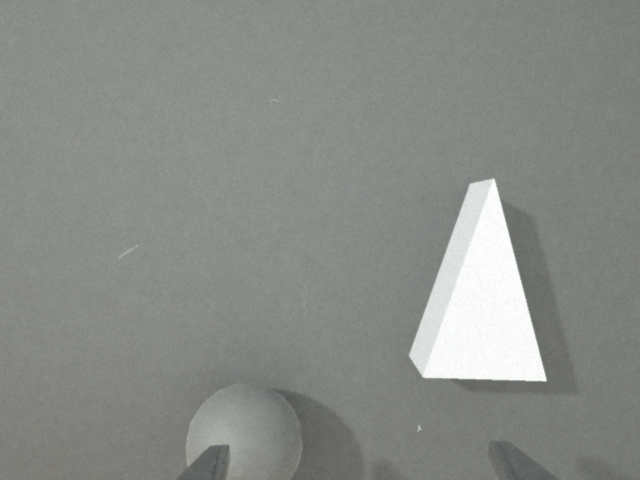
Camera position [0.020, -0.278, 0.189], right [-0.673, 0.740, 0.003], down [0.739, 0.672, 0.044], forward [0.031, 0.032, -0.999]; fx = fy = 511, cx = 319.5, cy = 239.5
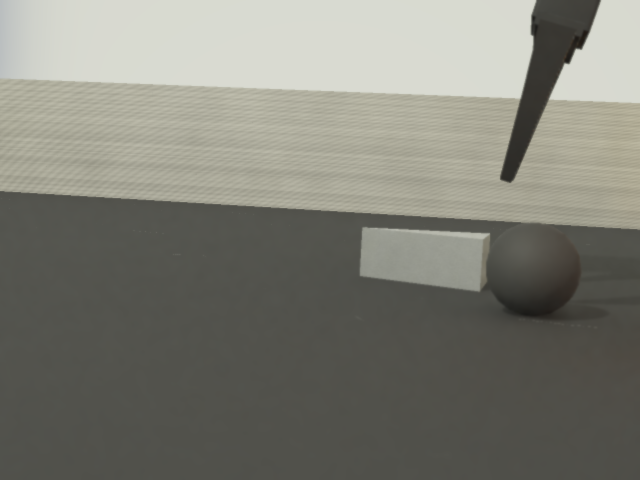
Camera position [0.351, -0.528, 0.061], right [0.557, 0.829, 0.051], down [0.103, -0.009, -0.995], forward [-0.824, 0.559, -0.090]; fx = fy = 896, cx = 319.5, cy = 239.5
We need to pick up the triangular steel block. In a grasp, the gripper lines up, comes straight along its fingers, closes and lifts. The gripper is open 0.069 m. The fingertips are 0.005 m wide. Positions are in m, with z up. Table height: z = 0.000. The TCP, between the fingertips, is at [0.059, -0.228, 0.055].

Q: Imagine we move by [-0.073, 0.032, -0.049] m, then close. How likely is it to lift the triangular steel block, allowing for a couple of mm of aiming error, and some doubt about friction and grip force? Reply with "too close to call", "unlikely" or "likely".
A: unlikely
